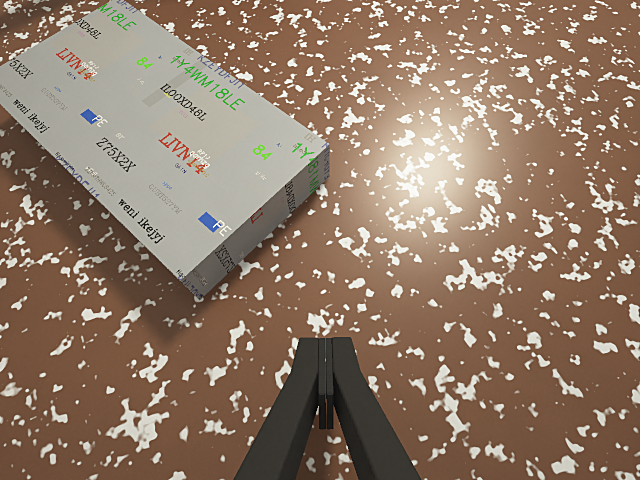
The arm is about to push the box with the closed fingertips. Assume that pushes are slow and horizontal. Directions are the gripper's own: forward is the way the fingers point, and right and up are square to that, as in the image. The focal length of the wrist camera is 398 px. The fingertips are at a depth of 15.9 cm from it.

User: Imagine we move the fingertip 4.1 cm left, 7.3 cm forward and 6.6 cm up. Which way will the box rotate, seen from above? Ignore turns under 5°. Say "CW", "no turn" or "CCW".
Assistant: CCW
